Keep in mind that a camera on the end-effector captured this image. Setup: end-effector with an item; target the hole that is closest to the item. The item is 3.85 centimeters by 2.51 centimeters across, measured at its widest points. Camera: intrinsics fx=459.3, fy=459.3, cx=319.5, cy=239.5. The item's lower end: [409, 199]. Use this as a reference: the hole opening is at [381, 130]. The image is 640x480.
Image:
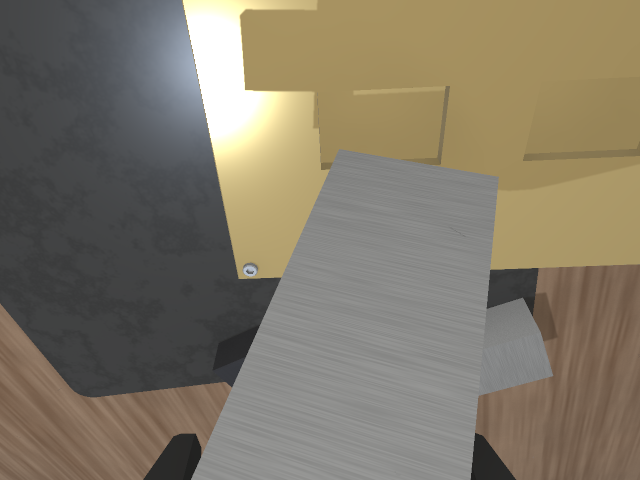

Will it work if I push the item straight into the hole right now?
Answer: No. Swing the item's rear end 21° right and 7° closer to the camera, pivoting on its tip. Roll it 3° counterclockwise, as seen from its rear end. Move the item 2.2 mm left and 6.4 mm closer to the camera. Then guide it straight in.
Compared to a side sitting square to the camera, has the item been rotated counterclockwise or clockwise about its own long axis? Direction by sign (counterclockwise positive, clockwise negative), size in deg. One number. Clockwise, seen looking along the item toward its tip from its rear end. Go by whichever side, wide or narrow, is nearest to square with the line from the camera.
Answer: 4
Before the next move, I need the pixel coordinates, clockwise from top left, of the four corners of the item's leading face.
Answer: [339, 148], [498, 176], [474, 245], [338, 217]
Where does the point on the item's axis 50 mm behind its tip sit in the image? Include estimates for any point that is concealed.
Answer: [363, 373]
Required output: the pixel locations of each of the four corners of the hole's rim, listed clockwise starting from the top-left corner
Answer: [317, 92], [450, 85], [440, 164], [321, 169]
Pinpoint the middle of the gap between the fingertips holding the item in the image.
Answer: [328, 440]
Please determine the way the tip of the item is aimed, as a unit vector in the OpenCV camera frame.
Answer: [0.30, -0.73, 0.61]
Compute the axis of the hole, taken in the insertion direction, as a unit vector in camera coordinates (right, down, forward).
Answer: [0.00, -0.59, 0.80]
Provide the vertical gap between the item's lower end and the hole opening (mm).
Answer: 32.6 mm
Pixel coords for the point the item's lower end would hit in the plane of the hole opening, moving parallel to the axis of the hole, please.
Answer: [393, 146]
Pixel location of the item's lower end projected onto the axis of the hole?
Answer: [395, 181]
